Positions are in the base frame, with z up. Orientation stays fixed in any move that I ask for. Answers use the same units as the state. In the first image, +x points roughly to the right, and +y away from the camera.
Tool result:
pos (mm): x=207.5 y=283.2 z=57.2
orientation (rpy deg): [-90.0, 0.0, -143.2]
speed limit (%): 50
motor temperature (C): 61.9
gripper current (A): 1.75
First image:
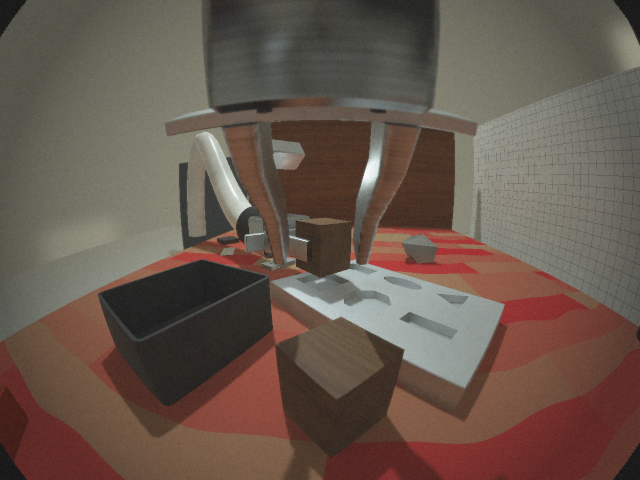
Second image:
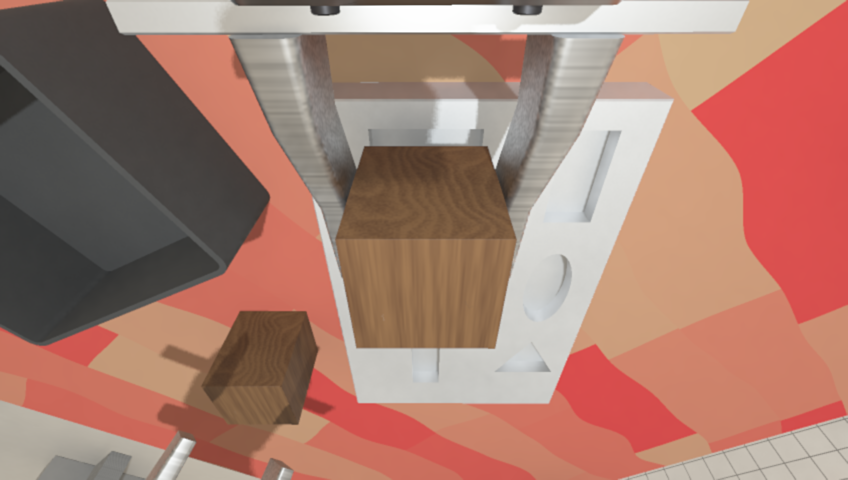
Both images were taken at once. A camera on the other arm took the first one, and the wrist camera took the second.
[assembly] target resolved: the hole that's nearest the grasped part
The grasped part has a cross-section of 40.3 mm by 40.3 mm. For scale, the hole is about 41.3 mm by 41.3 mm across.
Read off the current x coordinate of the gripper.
207.5 mm
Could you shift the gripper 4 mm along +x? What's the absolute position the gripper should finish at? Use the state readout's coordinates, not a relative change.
x=211.5 y=283.2 z=57.2
